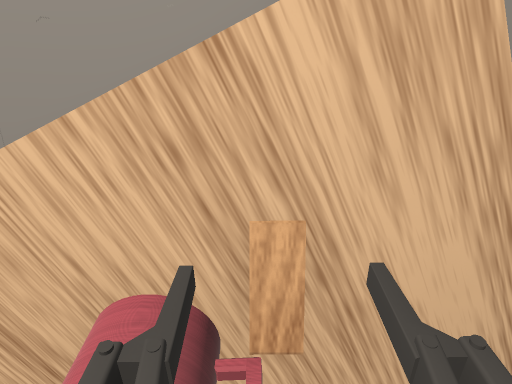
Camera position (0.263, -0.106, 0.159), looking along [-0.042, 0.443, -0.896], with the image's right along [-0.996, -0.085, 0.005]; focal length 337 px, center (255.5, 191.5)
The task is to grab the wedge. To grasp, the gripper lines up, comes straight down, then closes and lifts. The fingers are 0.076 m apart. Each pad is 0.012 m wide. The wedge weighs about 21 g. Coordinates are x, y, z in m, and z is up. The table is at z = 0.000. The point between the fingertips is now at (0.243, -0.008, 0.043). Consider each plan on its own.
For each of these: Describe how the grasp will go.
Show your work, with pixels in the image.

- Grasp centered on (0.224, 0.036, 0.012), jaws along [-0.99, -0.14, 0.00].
Open fingertips: (236, 304) and (366, 297)
Their height above the table: 0.012 m
Way in: clear.
The fingers overlap it by 0.010 m from their tips.
Width at the pads: 0.030 m
Once gripped, the pads press on it head-on.
Weight: about 21 g
Center of mass: (276, 297), 0.002 m horizontally from the middle of where it's gripped
The pads can hold that.
Answer: It's held firmly, and lifts cleanly.

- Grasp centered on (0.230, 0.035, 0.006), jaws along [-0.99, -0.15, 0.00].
Open fingertips: (226, 295) and (354, 288)
Their height above the table: 0.006 m
Way in: clear.
The fingers overlap it by 0.015 m from their tips.
Width at the pads: 0.030 m
Once gripped, the pads press on it head-on.
Weight: about 21 g
Center of mass: (276, 297), 0.000 m horizontally from the middle of where it's gripped
The pads can hold that.
Answer: It's held firmly, and lifts cleanly.

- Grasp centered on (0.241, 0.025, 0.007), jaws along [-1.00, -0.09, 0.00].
Open fingertips: (207, 280) and (339, 279)
Their height above the table: 0.007 m
Way in: clear.
The fingers overlap it by 0.009 m from their tips.
Width at the pads: 0.030 m
Once gripped, the pads press on it head-on.
Weight: about 21 g
Center of mass: (276, 297), 0.011 m horizontally from the middle of where it's gripped
The pads can hold that.
Answer: It's held firmly, and lifts cleanly.

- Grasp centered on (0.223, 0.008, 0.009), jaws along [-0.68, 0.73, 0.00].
Open fingertips: (267, 213) and (345, 300)
Their height above the table: 0.009 m
Way in: clear.
The fingers overlap it by 0.002 m from their tips.
They meet a corner or a slope.
That's too steep for friction to hold.
Answer: It slips out of the fingers as they lift.

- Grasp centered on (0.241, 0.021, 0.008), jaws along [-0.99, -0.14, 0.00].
Open fingertips: (208, 278) and (341, 271)
Their height above the table: 0.008 m
Way in: clear.
The fingers overlap it by 0.008 m from their tips.
Width at the pads: 0.030 m
Once gripped, the pads press on it head-on.
Weight: about 21 g
Center of mass: (276, 297), 0.015 m horizontally from the middle of where it's gripped
The pads can hold that.
Answer: It's held firmly, and lifts cleanly.
